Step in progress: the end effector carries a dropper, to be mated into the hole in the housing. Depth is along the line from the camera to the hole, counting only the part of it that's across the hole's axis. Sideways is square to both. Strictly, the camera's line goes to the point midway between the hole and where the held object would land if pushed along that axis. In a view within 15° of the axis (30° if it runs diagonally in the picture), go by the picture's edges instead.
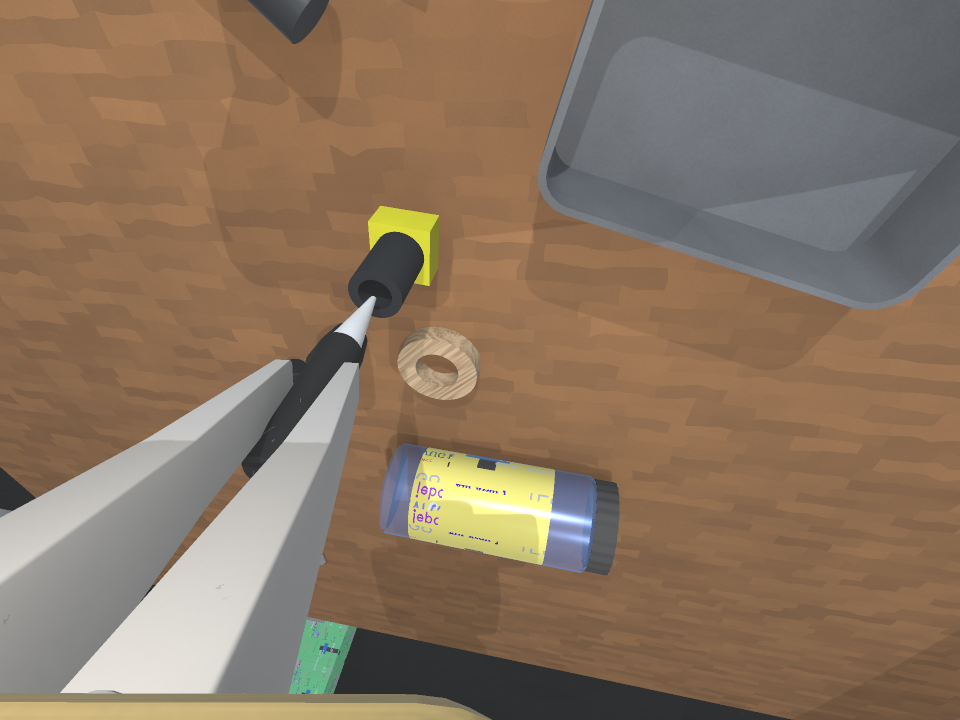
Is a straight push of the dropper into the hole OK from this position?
Yes. It's lined up and straight, so slide it straight in.
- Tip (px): (373, 298)
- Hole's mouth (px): (375, 295)
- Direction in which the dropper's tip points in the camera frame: [0.20, -0.66, 0.72]
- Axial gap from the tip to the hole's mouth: 2.1 mm
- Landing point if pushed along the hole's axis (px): (375, 295)
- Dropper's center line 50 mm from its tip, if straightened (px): (313, 395)
